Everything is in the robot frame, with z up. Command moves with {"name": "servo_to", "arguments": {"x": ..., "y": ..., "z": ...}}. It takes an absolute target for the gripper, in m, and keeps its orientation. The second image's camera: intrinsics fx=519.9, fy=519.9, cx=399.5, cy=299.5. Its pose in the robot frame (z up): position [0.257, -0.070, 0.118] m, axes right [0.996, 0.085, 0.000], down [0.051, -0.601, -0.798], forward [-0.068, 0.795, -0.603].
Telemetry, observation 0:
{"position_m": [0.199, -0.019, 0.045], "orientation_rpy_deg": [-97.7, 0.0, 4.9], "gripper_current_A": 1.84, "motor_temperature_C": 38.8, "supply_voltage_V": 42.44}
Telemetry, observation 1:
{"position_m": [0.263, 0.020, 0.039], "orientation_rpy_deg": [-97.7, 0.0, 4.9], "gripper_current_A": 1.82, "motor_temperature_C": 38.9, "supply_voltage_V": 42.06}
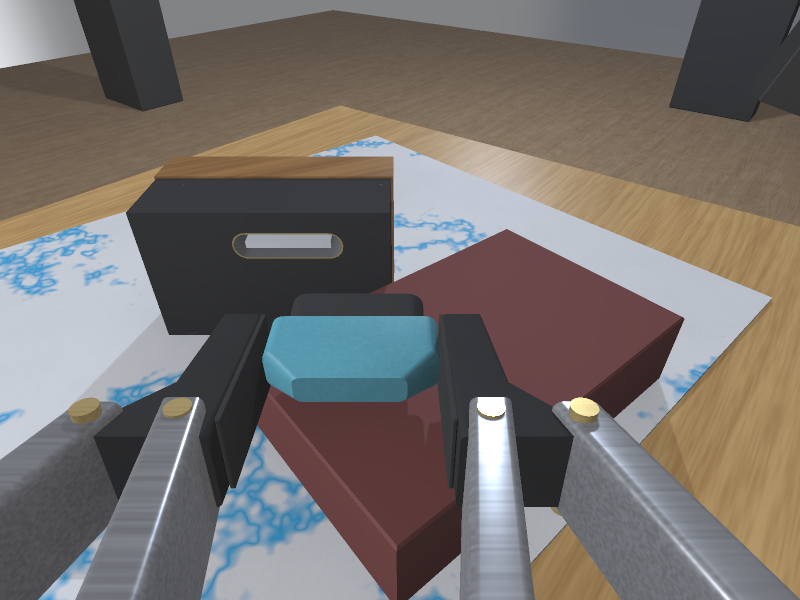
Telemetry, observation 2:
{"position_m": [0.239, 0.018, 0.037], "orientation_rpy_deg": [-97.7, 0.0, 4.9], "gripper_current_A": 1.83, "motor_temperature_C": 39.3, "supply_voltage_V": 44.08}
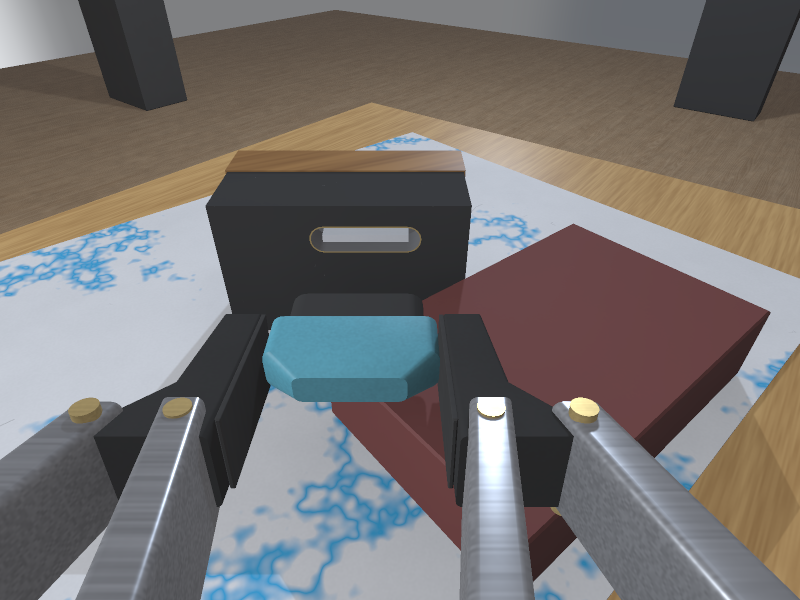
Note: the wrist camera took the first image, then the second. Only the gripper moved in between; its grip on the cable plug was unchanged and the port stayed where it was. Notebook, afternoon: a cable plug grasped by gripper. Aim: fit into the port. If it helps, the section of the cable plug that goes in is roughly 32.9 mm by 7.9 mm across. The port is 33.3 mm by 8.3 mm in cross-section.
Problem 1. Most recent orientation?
[-97.7, 0.0, 4.9]

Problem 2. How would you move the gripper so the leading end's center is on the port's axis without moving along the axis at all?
{"name": "servo_to", "arguments": {"x": 0.239, "y": 0.018, "z": 0.037}}

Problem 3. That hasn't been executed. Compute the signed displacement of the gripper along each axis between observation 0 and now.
[0.040, 0.037, -0.008]
